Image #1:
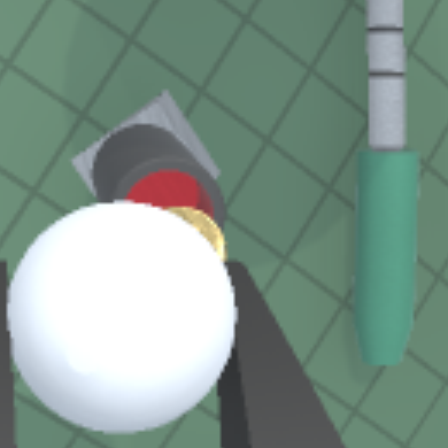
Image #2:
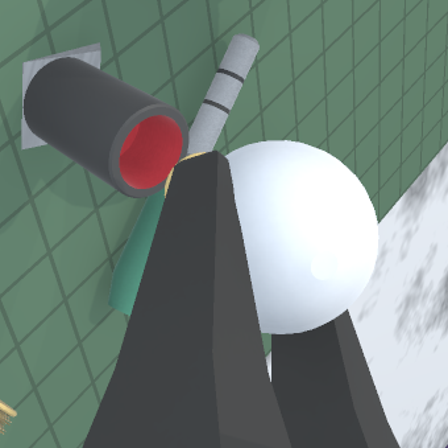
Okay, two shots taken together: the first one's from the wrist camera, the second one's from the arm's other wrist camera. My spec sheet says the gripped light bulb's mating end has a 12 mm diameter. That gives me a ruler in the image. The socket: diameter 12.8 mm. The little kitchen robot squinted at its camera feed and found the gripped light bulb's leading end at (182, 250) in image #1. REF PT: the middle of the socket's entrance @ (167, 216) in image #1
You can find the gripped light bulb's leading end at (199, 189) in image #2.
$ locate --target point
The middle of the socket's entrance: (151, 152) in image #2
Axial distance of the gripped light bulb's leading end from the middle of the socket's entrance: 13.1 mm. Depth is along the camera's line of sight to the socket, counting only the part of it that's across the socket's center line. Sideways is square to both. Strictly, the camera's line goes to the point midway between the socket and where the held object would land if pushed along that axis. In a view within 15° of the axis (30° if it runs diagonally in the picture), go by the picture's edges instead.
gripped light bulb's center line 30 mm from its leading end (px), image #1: (109, 329)
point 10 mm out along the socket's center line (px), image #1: (179, 235)
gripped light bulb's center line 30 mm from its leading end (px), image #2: (291, 245)
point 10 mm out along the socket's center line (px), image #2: (190, 175)
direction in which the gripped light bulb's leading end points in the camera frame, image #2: [-0.23, -0.22, 0.95]
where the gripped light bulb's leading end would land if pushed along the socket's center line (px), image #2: (147, 158)
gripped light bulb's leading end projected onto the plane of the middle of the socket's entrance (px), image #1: (167, 224)
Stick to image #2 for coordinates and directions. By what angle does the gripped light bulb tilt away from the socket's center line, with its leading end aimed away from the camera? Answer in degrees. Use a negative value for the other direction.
+23.1
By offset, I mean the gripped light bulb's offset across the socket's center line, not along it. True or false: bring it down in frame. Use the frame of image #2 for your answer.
False
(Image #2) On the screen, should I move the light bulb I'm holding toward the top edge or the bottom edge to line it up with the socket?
top
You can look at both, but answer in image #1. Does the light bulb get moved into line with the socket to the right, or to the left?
right
